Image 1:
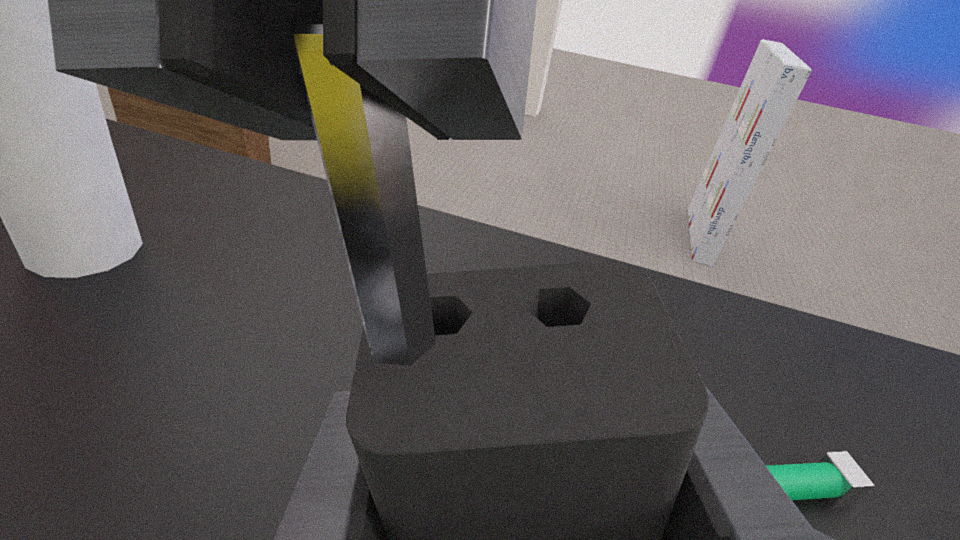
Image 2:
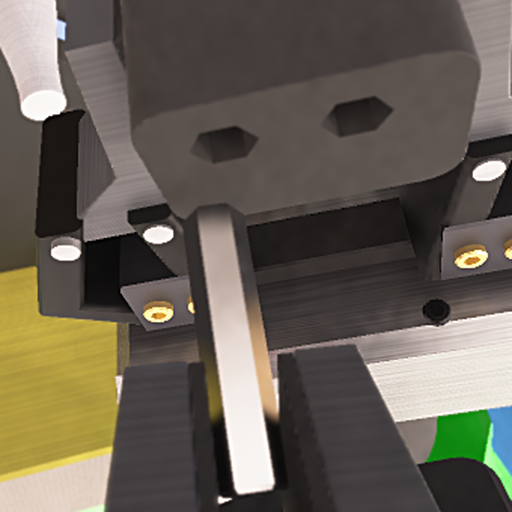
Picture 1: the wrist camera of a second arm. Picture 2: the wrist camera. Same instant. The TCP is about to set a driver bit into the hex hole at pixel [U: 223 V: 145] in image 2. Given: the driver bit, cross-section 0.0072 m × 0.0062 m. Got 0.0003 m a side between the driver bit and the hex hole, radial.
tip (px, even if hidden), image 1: [401, 343]
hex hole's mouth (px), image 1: [440, 315]
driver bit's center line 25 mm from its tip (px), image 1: [354, 97]
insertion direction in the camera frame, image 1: [0.06, 0.79, 0.61]
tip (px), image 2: [212, 215]
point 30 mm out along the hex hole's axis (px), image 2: [264, 432]
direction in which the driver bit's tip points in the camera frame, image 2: [-0.12, -0.88, 0.46]
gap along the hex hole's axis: 4 mm
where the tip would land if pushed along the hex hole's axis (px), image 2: [208, 185]
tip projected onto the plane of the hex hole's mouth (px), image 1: [407, 369]
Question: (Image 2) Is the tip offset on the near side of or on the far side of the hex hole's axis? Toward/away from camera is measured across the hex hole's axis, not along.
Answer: far side
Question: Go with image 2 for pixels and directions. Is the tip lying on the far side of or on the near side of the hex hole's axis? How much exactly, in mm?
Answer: far side, 8 mm
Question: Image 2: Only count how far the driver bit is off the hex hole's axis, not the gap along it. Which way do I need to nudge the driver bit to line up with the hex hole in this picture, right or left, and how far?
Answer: Right, 2 mm
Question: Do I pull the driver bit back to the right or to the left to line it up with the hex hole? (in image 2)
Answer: right
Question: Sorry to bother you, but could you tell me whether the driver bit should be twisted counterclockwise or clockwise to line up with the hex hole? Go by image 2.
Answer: Counterclockwise
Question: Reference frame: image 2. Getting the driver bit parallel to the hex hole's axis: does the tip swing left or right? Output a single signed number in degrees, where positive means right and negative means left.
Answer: +1
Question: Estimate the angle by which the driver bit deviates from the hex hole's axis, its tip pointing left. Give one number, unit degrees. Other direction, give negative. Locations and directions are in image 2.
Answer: +1
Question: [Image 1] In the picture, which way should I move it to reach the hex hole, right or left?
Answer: right
